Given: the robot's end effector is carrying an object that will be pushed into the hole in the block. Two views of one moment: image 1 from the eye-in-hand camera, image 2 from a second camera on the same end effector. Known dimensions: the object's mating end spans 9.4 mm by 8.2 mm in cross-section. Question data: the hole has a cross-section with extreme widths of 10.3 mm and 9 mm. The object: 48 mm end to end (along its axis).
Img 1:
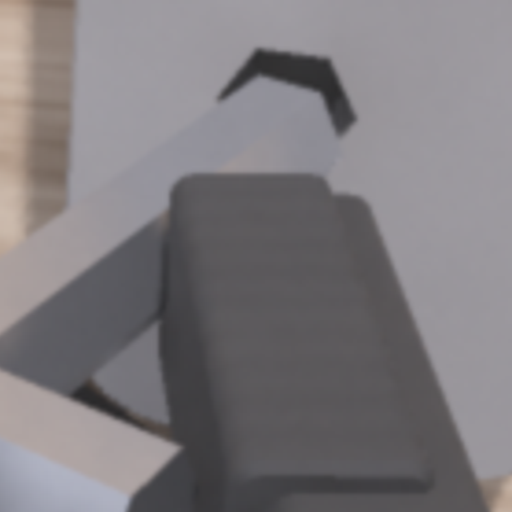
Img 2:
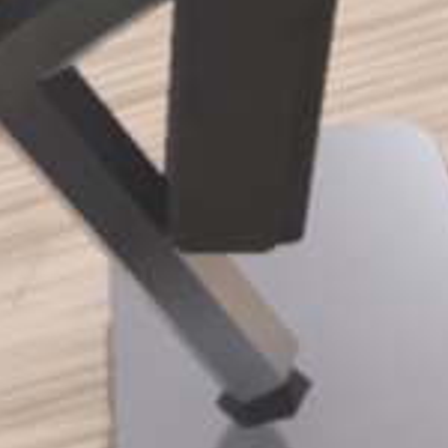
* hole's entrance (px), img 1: x=285, y=109
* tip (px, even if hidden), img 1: x=286, y=134
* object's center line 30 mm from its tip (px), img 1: x=48, y=316
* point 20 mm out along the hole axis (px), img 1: x=236, y=244
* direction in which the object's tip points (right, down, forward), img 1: [0.61, -0.43, 0.67]
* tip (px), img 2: x=262, y=369
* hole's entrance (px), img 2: x=263, y=393
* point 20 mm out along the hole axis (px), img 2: x=217, y=241
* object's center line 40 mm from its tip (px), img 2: x=21, y=83
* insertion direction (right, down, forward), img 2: [0.31, 0.74, 0.60]
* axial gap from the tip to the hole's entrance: 0.34 cm
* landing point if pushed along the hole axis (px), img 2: x=269, y=393
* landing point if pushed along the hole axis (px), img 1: x=294, y=113
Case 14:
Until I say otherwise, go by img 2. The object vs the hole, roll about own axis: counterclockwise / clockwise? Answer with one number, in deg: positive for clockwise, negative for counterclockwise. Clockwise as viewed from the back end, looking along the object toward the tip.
-0.4
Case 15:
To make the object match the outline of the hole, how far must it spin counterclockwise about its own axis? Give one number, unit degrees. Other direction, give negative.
-0.4
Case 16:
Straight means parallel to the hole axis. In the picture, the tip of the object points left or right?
right
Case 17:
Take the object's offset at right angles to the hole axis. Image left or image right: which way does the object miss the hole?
Image right
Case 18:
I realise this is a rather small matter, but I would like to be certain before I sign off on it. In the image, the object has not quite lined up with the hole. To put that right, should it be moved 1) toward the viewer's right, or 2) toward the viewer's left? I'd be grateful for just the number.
2
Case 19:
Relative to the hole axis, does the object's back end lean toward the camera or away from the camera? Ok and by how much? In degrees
away, 2.3°
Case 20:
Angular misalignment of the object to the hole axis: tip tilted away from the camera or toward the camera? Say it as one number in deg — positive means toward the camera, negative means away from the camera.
+2.3
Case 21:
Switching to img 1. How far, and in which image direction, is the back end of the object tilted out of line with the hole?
18.5° to the left
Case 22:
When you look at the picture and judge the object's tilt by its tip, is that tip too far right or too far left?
The tip is too far right.
